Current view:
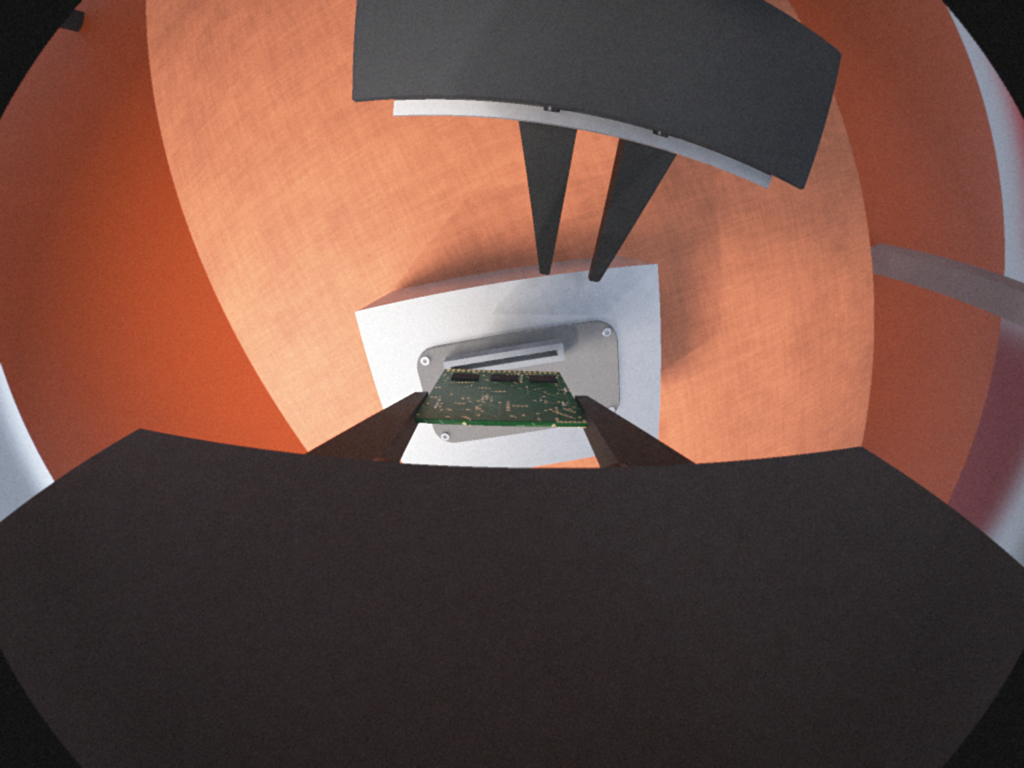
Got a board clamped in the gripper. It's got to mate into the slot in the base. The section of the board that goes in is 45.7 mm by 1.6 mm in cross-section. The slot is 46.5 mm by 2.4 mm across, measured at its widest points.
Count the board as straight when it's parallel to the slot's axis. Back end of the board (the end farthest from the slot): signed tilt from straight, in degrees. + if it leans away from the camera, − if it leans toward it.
-6°

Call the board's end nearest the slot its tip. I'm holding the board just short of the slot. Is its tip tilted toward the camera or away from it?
Away from the camera.

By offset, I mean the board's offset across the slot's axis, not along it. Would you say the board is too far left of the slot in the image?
Yes

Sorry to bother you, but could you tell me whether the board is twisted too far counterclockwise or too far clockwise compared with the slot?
Clockwise

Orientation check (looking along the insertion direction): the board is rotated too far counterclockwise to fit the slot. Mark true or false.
False
